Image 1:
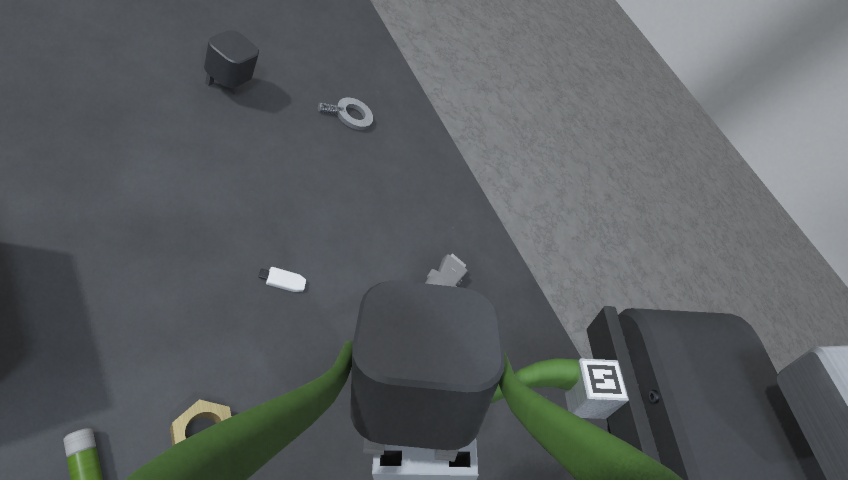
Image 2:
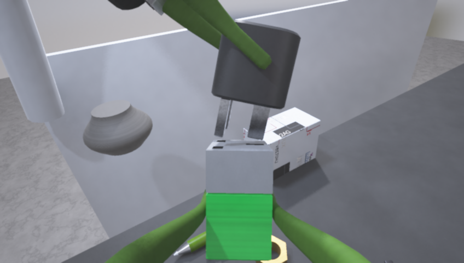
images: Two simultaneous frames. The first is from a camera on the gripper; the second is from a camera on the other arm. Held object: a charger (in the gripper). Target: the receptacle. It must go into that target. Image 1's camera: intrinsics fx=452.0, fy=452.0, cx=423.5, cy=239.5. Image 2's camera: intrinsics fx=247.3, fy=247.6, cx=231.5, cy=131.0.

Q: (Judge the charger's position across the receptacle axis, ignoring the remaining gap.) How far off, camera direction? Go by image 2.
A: 4.9 mm too far from the camera.
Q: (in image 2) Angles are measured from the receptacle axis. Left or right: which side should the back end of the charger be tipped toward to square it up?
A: Left
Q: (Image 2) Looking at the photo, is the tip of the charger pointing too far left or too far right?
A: It's pointing too far left.
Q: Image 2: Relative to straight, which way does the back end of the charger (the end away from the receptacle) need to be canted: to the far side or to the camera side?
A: Far side
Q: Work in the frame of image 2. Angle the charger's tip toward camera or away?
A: toward
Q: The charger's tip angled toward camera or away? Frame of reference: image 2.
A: away
